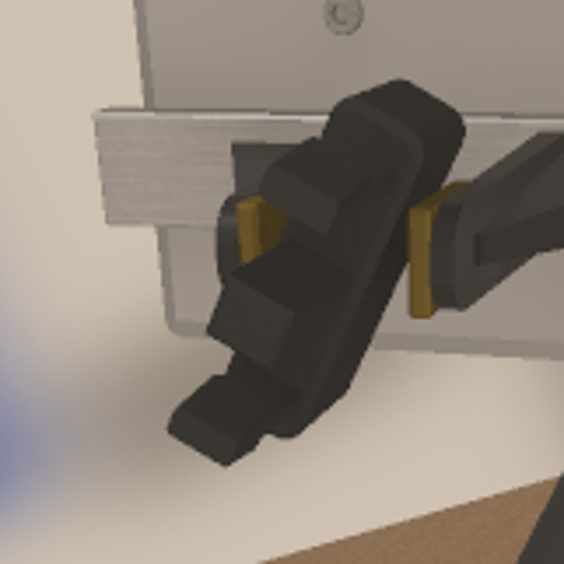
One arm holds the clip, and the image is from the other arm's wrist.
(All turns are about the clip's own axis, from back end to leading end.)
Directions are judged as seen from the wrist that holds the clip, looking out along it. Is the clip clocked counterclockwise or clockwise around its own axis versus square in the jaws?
Counterclockwise

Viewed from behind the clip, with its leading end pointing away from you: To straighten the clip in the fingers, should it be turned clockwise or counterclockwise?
Clockwise

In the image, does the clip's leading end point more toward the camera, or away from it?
Toward

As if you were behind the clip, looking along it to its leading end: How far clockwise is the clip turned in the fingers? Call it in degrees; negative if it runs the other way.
-27

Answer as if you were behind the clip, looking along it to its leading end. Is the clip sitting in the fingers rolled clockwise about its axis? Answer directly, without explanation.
No
